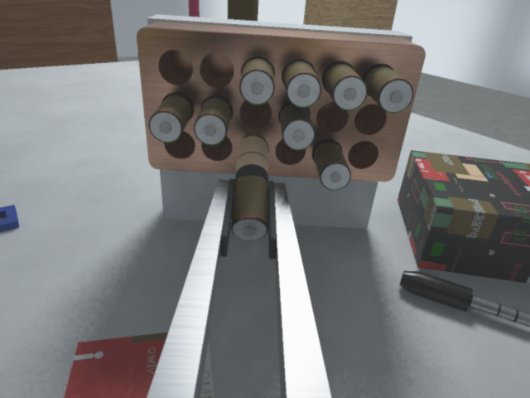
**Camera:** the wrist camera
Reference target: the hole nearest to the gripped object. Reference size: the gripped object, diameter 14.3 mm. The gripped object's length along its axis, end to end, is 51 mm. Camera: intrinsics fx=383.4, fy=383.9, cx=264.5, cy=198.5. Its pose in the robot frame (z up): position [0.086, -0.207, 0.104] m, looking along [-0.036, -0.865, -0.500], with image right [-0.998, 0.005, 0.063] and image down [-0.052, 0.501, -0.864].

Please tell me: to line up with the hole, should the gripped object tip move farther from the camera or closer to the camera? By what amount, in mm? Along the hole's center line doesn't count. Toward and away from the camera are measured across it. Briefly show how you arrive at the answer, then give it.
Tip at (253, 147), hole at (253, 148)
Gap along the axis ≈ 13.6 mm
Pushed straight in, it lands at (253, 137)
Its miss has a component of 11.5 px closer to the camera
Scale that way ≈ 1.85 px/mm
Offset = 11.5 / 1.85 = 6.2 mm
=> 6.2 mm farther
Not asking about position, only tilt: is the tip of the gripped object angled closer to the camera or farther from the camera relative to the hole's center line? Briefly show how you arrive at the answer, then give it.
If it were straight, the gripped object would be seen about 23° from end-on
It's seen about 39° from end-on
Its back end leans 39 - 23 = 16° farther from the camera, so its tip points closer to the camera
=> closer
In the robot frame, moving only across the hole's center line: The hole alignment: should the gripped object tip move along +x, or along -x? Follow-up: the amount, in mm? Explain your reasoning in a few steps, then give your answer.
Move right ≈ 0.4 mm, along [-1.00, 0.00, 0.00]
Move farther from the camera ≈ 6.2 mm, along [0.00, 0.00, -1.00]
x: 0.4 × -1.0 + 6.2 × 0.0 = -0.4 mm
=> 0.4 mm -x
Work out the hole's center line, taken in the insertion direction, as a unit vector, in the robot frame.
[0.00, -1.00, 0.00]
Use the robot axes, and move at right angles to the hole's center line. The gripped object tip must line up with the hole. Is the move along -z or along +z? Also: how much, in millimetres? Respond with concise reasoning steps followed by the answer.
Move right ≈ 0.4 mm, along [-1.00, 0.00, 0.00]
Move farther from the camera ≈ 6.2 mm, along [0.00, 0.00, -1.00]
z: 0.4 × 0.0 + 6.2 × -1.0 = -6.2 mm
=> 6.2 mm -z
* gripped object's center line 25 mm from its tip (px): (251, 184)
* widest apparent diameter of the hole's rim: 31 px
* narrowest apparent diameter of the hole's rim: 28 px
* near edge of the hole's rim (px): (254, 134)
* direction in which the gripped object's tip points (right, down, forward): [0.01, -0.72, 0.69]
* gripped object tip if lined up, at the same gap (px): (253, 159)
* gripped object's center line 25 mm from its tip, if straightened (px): (251, 170)
